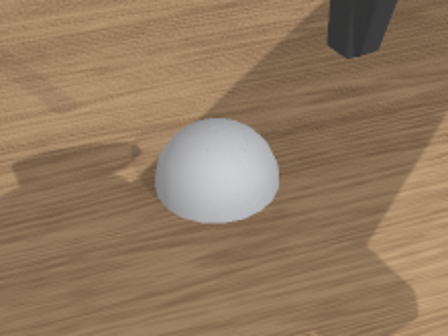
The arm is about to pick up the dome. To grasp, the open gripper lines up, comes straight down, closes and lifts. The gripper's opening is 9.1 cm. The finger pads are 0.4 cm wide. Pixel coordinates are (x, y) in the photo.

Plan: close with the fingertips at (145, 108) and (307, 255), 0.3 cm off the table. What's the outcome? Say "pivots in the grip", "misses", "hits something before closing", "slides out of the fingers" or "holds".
holds
